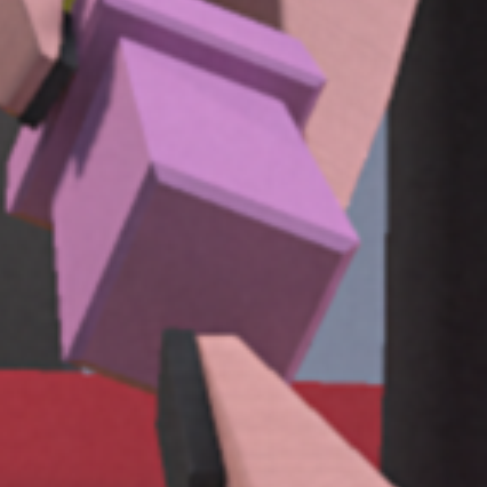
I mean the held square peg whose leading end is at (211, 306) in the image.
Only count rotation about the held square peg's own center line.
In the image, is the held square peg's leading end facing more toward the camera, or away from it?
toward
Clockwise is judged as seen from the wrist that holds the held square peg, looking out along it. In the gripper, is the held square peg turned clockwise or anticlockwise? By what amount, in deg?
10 degrees clockwise
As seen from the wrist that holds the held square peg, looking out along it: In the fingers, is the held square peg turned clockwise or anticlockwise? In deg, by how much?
10 degrees clockwise
